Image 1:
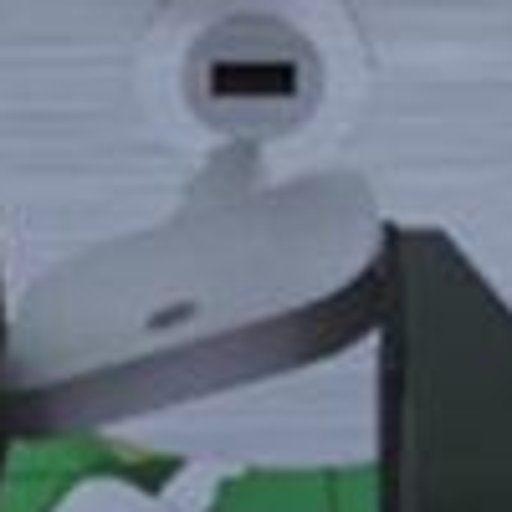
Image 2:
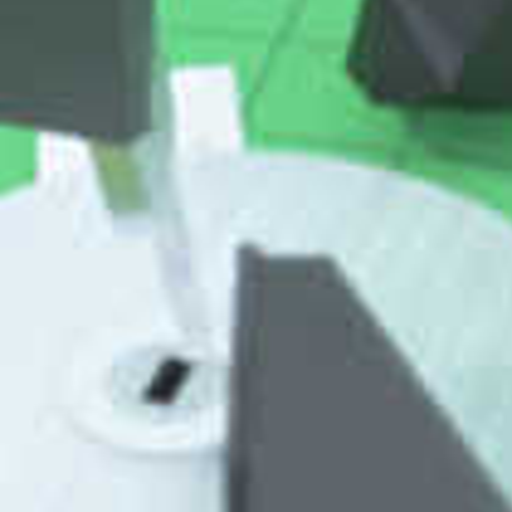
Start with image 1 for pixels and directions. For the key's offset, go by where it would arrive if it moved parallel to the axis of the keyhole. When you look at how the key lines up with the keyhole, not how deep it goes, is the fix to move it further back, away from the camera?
No
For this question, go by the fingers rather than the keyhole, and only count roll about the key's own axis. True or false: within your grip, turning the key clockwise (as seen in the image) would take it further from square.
False
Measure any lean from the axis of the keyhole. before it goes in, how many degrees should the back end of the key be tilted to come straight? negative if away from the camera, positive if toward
-11.2°
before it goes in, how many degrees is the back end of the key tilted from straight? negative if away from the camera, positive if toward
+11.2°
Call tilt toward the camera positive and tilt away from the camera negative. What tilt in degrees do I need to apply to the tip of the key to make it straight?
+11.2°
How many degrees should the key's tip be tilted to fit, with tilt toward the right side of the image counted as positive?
-1.9°
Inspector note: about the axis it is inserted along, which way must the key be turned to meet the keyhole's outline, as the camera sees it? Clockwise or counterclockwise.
clockwise
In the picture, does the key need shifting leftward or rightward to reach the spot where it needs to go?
It needs shifting rightward.
